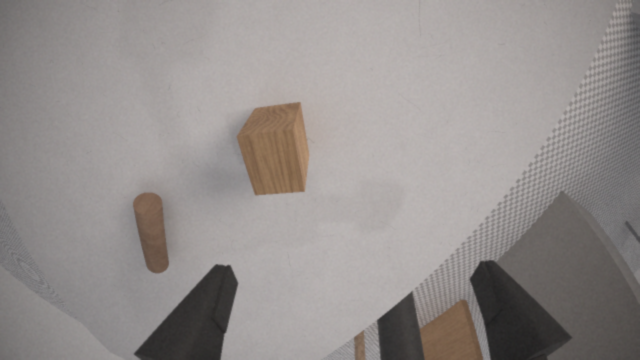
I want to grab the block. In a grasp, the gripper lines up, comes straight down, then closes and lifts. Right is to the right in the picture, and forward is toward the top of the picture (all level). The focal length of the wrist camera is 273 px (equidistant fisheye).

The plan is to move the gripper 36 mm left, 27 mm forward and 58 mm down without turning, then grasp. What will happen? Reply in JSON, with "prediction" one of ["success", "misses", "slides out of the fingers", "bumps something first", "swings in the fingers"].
{"prediction": "success"}

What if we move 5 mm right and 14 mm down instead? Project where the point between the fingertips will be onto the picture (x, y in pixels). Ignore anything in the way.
(368, 251)

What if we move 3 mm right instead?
(367, 277)

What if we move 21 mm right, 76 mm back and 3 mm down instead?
(378, 337)

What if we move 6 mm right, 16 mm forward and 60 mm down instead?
(365, 165)

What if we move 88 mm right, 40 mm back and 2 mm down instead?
(494, 301)

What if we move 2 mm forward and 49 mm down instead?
(353, 197)

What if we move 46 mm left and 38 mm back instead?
(262, 313)
